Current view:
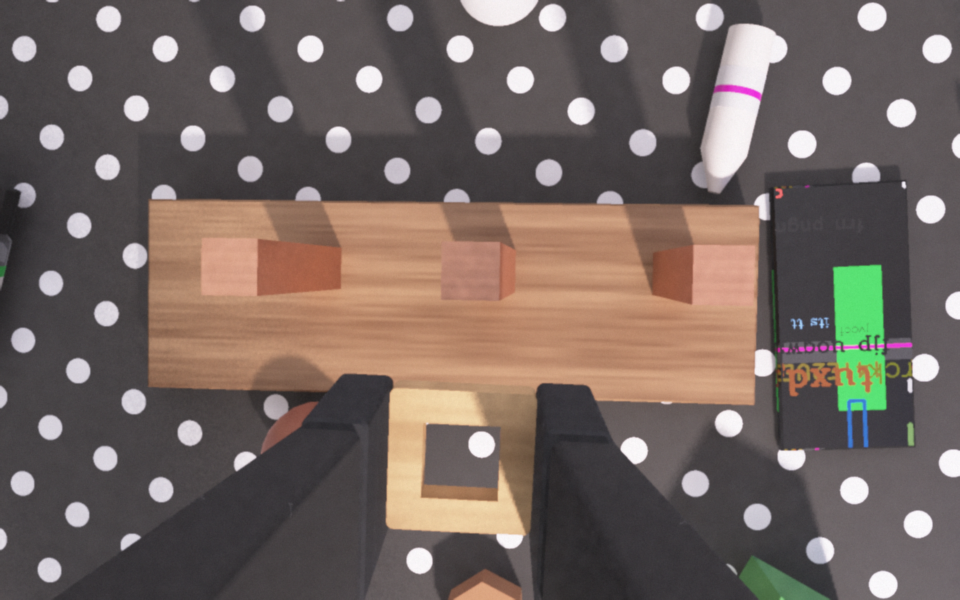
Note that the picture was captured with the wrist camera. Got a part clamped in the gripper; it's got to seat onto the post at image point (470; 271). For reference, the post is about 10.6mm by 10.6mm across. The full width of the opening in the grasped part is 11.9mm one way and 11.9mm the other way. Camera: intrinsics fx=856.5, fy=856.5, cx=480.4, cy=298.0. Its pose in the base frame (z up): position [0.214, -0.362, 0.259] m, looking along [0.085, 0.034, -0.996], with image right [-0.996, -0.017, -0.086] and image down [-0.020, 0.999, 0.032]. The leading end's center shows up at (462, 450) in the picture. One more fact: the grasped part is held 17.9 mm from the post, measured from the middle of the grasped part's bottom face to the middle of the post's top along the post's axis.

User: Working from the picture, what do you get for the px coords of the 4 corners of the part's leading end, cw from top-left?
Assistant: (394, 379), (535, 385), (528, 521), (390, 513)
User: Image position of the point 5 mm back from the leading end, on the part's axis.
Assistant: (461, 460)
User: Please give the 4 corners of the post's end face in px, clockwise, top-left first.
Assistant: (441, 241), (500, 242), (499, 301), (440, 299)
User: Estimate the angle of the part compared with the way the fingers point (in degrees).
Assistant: 0.0°
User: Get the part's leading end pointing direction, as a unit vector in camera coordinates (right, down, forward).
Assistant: [0.02, -0.13, 0.99]
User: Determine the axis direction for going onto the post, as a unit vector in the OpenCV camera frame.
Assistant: [0.09, -0.03, 1.00]
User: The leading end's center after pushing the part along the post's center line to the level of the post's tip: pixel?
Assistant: (473, 430)
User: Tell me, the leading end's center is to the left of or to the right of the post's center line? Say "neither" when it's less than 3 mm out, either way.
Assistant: neither
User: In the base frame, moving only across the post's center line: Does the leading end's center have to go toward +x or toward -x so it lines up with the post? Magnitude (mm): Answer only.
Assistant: +x, 1.0 mm
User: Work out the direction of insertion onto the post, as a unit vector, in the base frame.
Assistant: [0.00, 0.00, -1.00]
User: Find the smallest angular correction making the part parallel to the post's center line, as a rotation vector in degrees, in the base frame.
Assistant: [6, 4, 0]
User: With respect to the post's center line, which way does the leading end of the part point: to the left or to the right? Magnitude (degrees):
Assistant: left, 3.5°
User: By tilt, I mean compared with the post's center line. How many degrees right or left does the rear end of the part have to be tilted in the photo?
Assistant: 3.5° left.
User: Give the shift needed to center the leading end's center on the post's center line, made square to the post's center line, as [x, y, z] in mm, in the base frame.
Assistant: [1.0, -28.7, 0.0]
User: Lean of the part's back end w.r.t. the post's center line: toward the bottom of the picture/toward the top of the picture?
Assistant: down
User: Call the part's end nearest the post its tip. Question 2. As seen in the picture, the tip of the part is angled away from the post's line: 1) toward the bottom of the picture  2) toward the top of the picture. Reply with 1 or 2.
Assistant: 2
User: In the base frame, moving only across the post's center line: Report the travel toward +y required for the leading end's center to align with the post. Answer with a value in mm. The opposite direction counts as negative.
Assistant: -28.7
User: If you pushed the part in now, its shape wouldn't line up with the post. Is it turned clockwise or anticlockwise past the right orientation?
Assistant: It's turned clockwise past it.
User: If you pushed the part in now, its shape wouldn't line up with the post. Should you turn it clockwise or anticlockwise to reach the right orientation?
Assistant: Turn it anticlockwise.
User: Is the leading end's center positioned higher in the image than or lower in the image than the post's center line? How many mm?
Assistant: lower, 28.8 mm
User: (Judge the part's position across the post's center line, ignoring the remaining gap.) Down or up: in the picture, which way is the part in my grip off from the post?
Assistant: down
